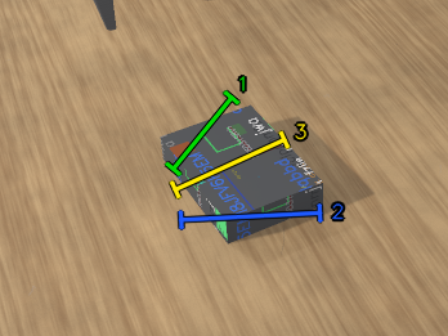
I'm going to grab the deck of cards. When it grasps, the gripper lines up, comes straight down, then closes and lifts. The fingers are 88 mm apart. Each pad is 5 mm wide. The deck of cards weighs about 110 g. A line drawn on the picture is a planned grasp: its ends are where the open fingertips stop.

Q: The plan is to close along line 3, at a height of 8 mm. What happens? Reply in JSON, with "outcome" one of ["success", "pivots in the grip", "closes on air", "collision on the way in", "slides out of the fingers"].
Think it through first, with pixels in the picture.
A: Open fingertips: [175, 189] and [284, 139]
Way in: clear.
The fingers overlap it by 12 mm from their tips.
Width at the pads: 70 mm
Once gripped, the pads press on it about 5° from head-on.
Weight: about 110 g
Center of mass: [239, 170], 11 mm horizontally from the middle of where it's gripped
The pads can hold that.
Answer: {"outcome": "success"}
